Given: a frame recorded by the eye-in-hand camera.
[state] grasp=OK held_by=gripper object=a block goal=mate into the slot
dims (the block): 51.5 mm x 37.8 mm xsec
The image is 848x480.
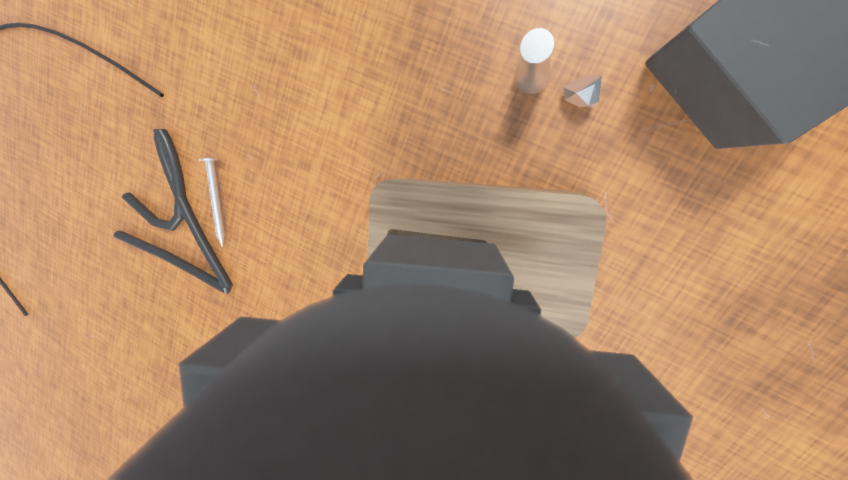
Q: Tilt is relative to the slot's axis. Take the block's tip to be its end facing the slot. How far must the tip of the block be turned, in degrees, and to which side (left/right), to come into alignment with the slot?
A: 12 degrees, right

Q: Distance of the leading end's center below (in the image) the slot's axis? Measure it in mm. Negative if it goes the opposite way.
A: -2.1

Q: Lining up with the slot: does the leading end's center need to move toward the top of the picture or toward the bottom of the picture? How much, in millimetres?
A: 2.1 mm down

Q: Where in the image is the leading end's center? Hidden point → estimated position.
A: (437, 277)

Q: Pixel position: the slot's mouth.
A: (433, 271)

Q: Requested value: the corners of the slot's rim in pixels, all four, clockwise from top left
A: (387, 228), (488, 240), (480, 314), (384, 297)

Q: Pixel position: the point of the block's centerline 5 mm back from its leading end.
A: (437, 281)

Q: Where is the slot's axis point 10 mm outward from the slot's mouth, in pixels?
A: (428, 277)

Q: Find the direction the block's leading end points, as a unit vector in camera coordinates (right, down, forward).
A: [0.06, -0.23, 0.97]

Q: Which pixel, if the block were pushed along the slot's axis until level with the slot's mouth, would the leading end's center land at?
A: (444, 268)

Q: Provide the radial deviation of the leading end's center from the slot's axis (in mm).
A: 6.1
